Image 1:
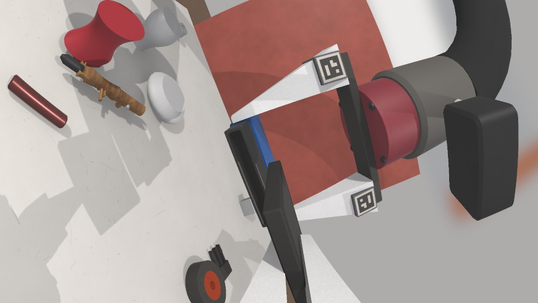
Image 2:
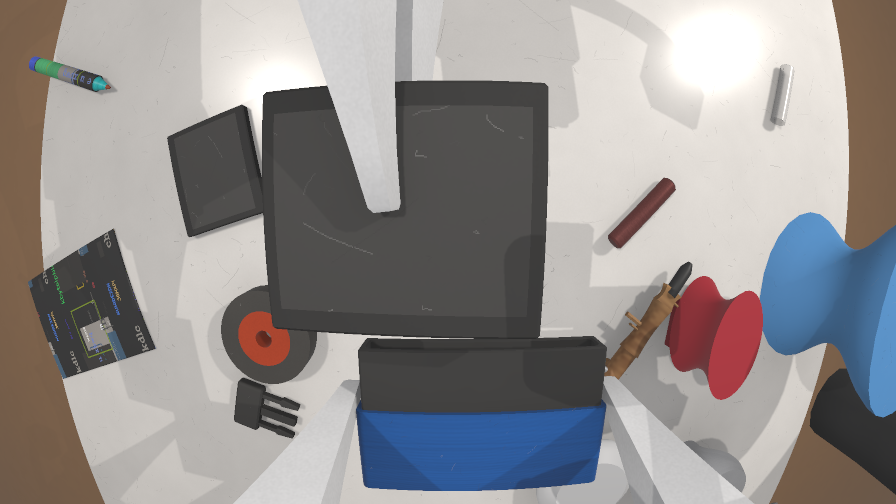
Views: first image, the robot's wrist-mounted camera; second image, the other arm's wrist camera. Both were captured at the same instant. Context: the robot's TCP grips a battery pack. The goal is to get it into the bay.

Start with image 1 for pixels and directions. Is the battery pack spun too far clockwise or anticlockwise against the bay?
clockwise
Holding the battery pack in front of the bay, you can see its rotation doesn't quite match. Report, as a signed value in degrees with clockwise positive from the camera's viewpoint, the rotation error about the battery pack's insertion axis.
+2.4 degrees
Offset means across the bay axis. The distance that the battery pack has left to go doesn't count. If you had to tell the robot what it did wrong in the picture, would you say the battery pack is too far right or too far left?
I'd say it's too far right.
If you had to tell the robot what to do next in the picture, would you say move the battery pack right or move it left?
I'd say move it left.
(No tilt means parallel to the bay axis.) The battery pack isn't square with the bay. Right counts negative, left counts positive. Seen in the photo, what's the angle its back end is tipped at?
-4.7°
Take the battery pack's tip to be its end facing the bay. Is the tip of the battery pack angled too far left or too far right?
Too far left
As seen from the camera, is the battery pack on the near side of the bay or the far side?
far
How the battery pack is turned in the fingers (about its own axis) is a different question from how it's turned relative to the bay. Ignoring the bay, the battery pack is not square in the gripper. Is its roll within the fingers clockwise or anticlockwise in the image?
Anticlockwise
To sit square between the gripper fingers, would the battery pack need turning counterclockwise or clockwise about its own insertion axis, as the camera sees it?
Clockwise
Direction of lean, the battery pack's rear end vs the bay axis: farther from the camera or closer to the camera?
closer
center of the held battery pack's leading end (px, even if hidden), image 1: (288, 210)
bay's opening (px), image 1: (252, 181)
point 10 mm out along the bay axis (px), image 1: (249, 189)
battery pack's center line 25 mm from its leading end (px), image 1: (291, 237)
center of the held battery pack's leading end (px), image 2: (401, 332)
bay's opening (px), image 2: (483, 344)
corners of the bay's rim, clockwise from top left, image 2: (371, 339), (590, 337), (599, 345), (365, 347)
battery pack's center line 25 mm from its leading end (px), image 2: (398, 212)
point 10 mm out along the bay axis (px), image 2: (484, 305)
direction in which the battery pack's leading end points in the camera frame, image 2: [-0.01, 0.98, 0.18]
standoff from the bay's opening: 7.5 mm
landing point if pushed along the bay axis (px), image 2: (402, 365)
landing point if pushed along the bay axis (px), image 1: (289, 203)
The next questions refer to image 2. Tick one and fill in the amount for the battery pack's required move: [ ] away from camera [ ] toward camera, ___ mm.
Away from camera, 15.1 mm
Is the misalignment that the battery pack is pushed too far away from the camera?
No
